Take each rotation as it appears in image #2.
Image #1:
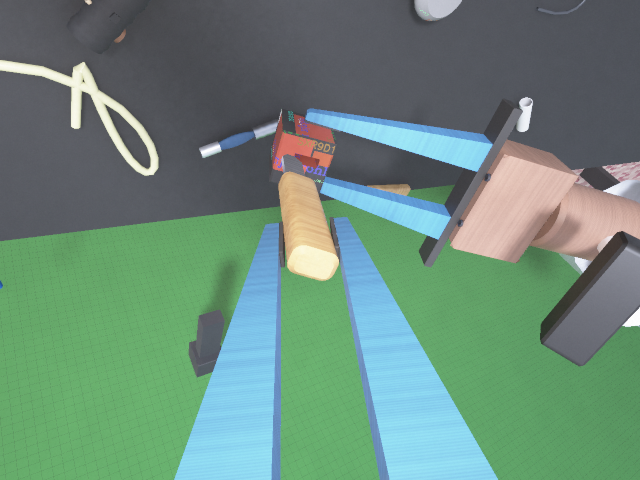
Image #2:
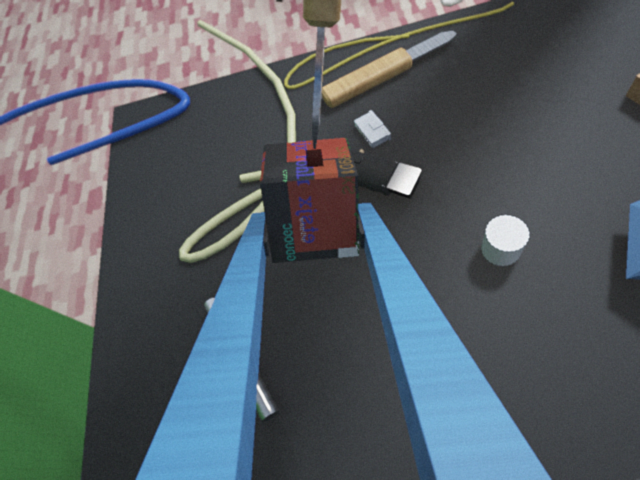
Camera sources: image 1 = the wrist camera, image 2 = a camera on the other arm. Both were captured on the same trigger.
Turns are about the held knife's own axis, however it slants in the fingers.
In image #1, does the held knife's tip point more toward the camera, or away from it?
Away

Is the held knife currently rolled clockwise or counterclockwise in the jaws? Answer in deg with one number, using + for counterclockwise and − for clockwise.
-27.0
